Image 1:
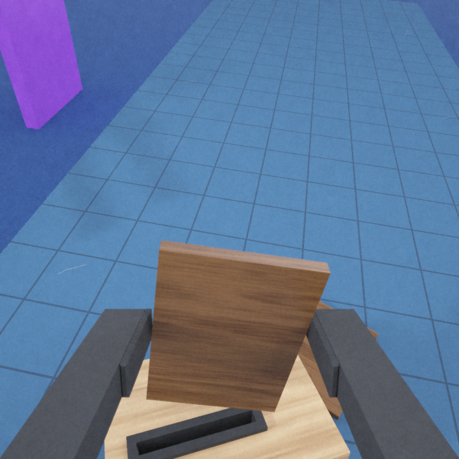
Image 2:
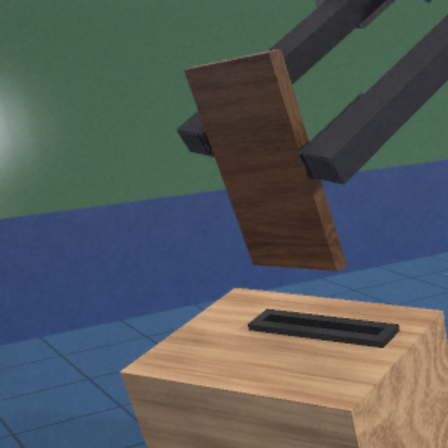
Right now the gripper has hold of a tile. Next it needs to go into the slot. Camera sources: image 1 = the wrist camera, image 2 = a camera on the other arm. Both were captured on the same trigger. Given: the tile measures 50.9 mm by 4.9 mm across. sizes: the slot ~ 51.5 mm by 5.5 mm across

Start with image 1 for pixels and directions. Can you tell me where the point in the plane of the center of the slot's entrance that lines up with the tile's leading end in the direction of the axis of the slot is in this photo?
[212, 431]
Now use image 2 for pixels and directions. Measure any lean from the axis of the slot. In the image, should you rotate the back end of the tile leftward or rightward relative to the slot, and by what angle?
Rightward, 6°
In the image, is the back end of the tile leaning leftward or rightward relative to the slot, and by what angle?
Leftward, 6°
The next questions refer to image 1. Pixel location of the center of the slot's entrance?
[197, 431]
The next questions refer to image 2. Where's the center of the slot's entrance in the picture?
[321, 324]
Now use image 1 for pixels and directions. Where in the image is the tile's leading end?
[211, 400]
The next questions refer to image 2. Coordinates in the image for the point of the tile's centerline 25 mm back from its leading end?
[276, 200]
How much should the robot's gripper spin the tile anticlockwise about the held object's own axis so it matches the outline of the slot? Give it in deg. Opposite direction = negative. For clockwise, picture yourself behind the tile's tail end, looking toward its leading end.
+17
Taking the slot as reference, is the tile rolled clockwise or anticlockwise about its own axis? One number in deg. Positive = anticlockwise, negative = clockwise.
-17
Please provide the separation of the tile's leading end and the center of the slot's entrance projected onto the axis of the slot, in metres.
0.0227
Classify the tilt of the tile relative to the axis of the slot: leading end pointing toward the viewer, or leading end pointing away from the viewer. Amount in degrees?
7° toward
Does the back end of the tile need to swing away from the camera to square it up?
No
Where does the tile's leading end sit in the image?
[298, 265]
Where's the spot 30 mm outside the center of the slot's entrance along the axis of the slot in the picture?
[305, 250]
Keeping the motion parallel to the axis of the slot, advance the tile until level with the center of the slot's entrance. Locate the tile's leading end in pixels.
[310, 320]
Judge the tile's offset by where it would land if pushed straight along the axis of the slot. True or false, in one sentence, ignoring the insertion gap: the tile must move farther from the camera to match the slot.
False, it must not move farther from the camera.
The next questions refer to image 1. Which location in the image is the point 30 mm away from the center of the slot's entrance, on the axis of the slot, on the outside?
[194, 389]
